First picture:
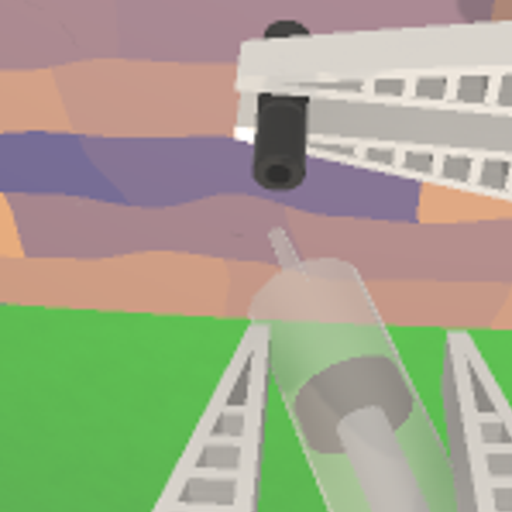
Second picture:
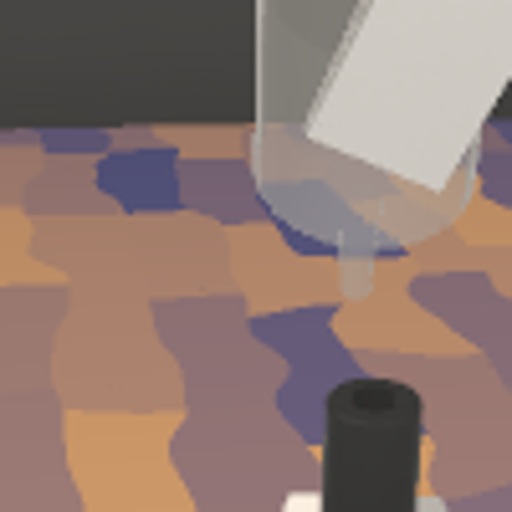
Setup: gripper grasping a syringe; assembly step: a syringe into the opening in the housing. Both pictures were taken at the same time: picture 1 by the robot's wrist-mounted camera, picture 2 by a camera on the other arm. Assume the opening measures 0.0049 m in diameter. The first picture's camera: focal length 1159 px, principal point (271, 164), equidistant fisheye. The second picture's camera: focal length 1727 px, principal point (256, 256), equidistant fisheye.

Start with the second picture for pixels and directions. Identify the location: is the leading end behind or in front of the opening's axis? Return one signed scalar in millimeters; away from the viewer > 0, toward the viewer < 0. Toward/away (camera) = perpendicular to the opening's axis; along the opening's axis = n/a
-0.3
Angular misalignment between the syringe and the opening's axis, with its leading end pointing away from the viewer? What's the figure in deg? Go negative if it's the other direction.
21
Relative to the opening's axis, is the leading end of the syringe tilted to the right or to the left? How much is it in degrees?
Left, 2°
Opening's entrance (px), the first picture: (278, 174)
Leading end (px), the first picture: (276, 232)
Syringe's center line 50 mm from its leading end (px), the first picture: (383, 473)
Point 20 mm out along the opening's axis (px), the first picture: (272, 260)
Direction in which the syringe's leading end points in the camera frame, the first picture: [-0.31, -0.67, 0.67]
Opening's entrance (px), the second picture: (374, 399)
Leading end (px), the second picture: (355, 289)
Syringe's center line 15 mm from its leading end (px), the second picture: (364, 171)
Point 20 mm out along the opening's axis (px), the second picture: (383, 207)
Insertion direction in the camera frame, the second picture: [-0.01, 0.91, 0.41]
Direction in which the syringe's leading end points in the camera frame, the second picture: [-0.01, 0.70, 0.71]
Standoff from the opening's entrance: 11.8 mm
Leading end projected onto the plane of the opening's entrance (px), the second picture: (350, 399)
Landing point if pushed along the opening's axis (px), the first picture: (279, 183)
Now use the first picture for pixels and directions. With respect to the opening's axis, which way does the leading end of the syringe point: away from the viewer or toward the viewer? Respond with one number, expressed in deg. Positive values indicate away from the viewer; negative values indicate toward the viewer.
1
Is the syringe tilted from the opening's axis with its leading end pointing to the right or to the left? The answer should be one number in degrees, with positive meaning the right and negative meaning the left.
-21
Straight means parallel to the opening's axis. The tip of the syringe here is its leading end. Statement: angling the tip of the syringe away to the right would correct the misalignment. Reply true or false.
true
